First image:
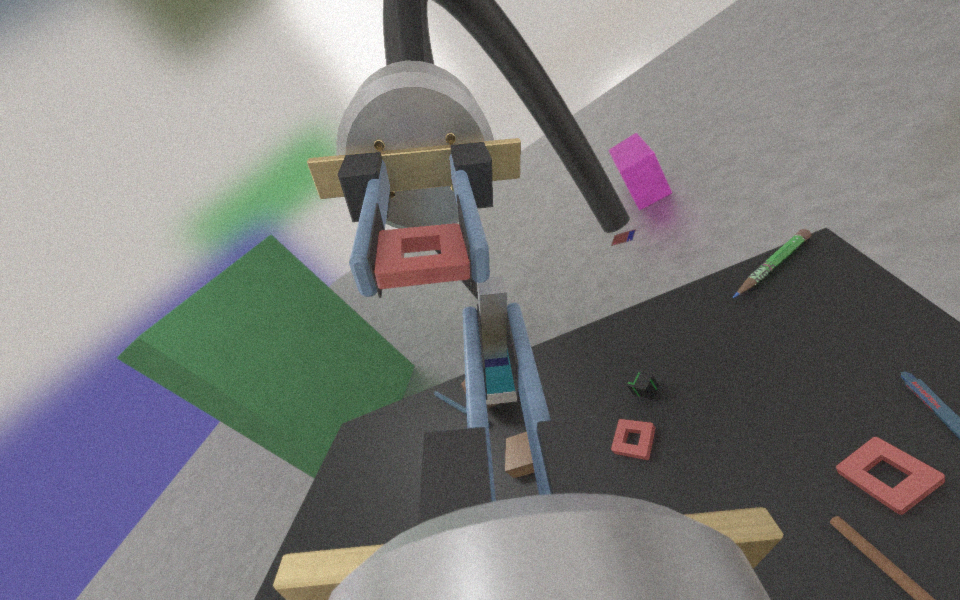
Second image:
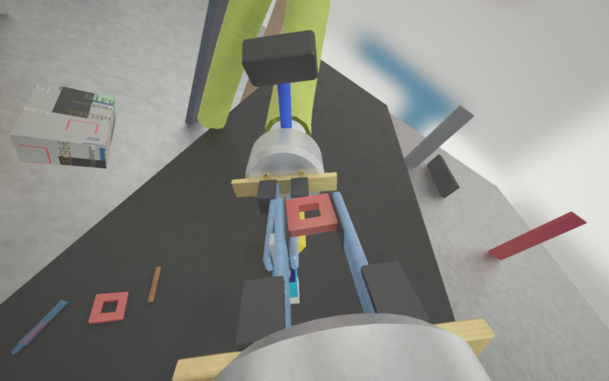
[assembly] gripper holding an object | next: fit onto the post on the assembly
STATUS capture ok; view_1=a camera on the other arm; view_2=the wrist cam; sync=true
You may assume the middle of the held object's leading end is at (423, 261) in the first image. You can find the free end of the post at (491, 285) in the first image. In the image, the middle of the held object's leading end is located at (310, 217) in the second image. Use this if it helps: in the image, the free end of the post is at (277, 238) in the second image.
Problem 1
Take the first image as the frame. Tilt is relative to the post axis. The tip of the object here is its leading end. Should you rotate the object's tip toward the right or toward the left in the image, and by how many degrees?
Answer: Toward the right, 2°
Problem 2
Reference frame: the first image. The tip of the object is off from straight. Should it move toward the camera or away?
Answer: away
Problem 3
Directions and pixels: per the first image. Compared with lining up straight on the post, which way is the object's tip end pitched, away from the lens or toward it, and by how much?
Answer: Toward the lens, 3°
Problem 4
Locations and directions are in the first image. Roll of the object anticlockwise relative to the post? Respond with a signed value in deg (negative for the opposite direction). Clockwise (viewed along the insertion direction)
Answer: 4
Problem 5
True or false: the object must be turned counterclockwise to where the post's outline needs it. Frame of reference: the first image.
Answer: False
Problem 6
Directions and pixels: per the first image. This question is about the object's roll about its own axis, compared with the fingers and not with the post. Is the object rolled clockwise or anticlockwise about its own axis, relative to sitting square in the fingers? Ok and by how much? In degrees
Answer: Anticlockwise, 2°
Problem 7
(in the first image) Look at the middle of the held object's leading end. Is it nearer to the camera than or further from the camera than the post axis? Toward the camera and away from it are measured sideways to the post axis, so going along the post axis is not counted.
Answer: Nearer
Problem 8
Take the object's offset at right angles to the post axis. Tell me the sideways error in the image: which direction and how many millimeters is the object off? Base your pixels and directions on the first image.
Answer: Left, 23.0 mm
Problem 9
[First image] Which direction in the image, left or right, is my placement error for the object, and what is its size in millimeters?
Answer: Left, 23.0 mm
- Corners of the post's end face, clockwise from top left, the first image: (476, 278), (502, 276), (506, 292), (479, 295)
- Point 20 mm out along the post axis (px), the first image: (489, 238)
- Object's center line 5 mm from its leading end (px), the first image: (421, 248)
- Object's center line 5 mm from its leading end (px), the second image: (309, 211)
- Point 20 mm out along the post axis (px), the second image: (272, 215)
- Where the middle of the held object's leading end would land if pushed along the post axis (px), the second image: (311, 233)
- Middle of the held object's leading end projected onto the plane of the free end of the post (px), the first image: (429, 293)
